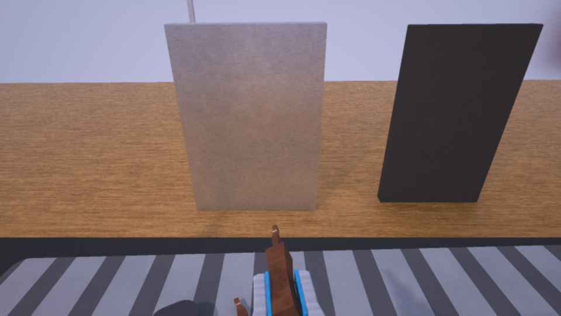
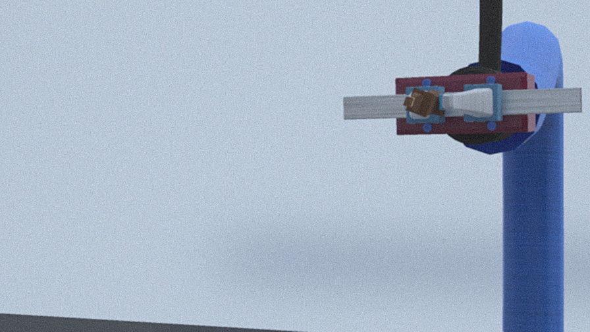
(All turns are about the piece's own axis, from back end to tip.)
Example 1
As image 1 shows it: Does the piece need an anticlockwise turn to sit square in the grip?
No

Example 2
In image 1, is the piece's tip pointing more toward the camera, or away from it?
Away
